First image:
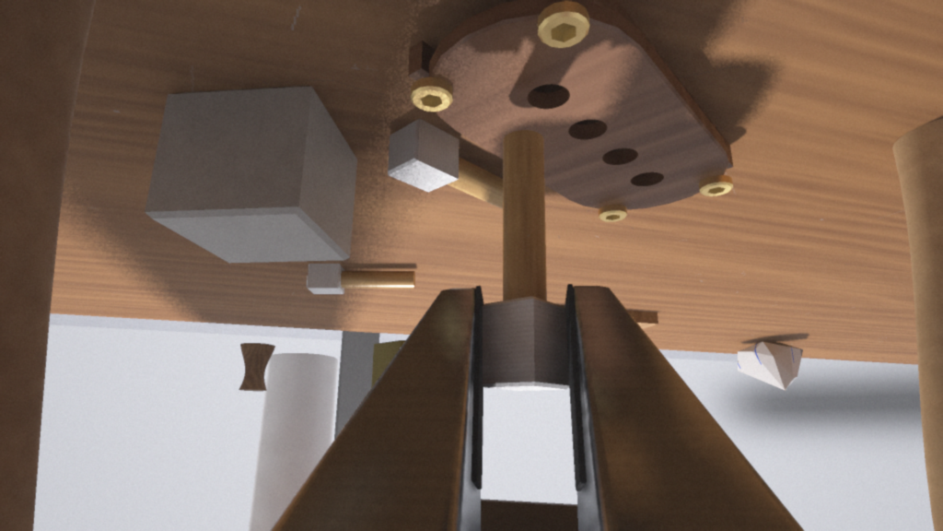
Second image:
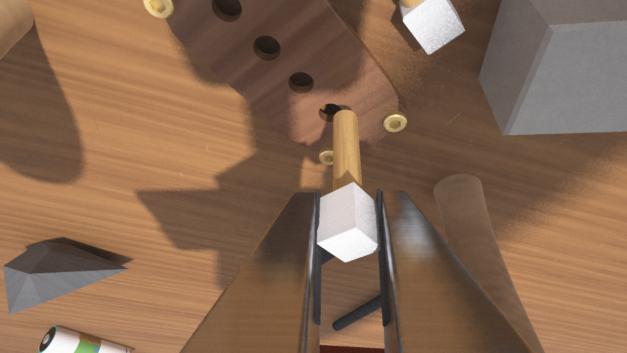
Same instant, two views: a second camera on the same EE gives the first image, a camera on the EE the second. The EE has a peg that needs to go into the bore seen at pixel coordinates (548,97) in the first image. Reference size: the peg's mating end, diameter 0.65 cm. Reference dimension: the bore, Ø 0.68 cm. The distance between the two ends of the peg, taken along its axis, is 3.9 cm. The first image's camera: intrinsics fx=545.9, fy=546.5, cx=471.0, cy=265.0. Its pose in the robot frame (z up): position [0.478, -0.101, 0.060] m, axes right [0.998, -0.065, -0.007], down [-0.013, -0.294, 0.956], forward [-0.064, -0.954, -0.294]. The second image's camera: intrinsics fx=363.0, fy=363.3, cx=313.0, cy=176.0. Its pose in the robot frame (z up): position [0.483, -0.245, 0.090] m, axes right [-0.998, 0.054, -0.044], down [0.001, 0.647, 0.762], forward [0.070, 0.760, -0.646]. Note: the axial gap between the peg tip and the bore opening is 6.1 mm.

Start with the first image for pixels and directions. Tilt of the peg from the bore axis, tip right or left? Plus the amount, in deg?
1 degree right

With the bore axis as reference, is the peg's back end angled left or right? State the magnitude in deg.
1 degree left

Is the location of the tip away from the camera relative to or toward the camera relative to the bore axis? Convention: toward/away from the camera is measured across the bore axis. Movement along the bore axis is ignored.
Away

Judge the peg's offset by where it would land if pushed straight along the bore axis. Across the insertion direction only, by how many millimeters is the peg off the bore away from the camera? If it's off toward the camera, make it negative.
+2.5 mm

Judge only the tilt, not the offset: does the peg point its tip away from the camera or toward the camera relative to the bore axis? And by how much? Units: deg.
1 degree toward
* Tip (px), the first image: [523, 140]
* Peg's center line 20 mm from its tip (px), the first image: [524, 258]
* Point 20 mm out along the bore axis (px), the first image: [553, 212]
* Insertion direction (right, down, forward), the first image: [0.01, -0.96, 0.29]
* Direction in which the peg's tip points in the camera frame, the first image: [0.02, -0.96, 0.28]
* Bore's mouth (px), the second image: [330, 112]
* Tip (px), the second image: [345, 119]
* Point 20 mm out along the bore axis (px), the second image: [329, 164]
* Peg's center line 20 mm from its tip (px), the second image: [347, 175]
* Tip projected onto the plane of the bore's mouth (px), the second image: [344, 105]
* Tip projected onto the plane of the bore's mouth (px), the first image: [522, 107]

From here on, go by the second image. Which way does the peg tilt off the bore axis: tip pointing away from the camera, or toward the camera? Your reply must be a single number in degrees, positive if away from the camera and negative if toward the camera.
1
